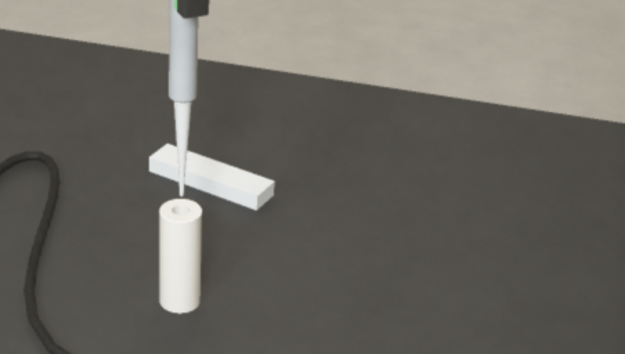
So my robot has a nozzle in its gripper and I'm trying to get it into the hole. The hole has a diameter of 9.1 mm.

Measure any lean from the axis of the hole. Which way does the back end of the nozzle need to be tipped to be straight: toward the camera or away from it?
The back end needs to be tipped toward the camera.
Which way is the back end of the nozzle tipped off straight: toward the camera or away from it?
The back end is tipped away from the camera.
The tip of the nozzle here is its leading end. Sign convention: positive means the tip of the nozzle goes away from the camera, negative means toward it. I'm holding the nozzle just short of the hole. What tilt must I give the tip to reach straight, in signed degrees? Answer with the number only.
2
